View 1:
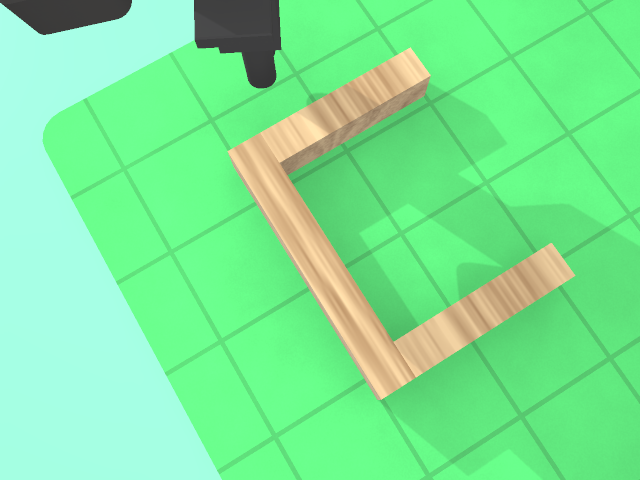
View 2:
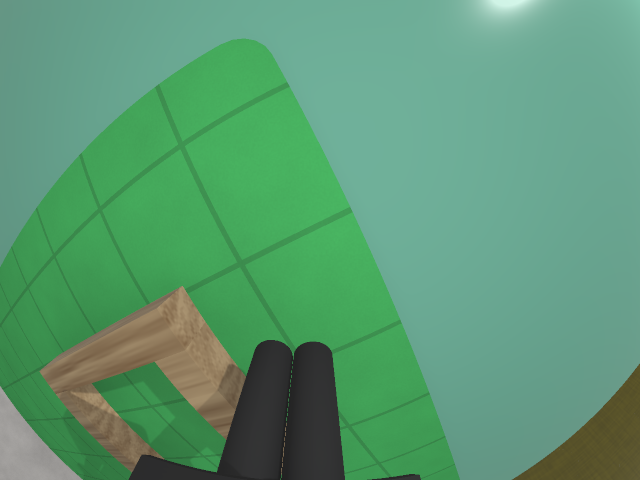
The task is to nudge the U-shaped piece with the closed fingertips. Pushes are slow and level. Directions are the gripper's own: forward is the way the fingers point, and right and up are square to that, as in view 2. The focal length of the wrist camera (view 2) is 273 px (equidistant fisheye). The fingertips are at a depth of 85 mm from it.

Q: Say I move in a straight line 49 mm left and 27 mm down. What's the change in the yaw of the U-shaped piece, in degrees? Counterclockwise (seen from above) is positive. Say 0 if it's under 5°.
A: 0
